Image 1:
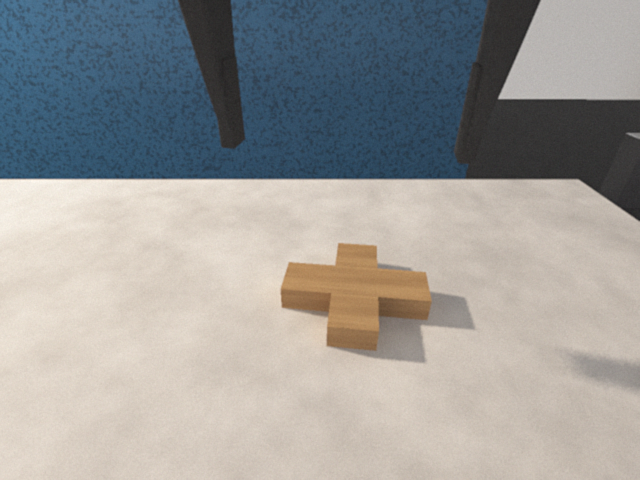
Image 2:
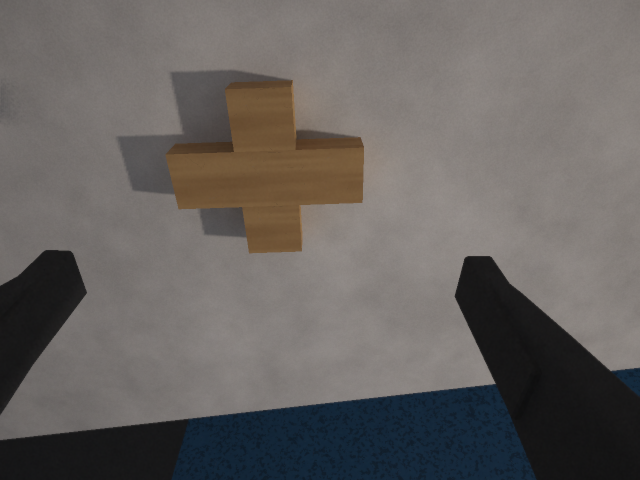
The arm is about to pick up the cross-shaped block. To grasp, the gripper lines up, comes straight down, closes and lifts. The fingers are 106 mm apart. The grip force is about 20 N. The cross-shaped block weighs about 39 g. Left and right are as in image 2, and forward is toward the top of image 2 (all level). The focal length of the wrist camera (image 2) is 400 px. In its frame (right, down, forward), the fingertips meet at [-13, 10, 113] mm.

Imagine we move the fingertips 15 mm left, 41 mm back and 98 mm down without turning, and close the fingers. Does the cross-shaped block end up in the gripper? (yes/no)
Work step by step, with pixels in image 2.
Open fingertips: [166, 226] and [362, 229]
Their height above the table: 6 mm
Way in: clear.
The fingers overlap it by 10 mm from their tips.
Width at the pads: 28 mm
Once gripped, the pads press on it head-on.
Weight: about 39 g
Center of mass: [269, 173], 32 mm horizontally from the middle of where it's gripped
The pads can hold that.
Answer: yes
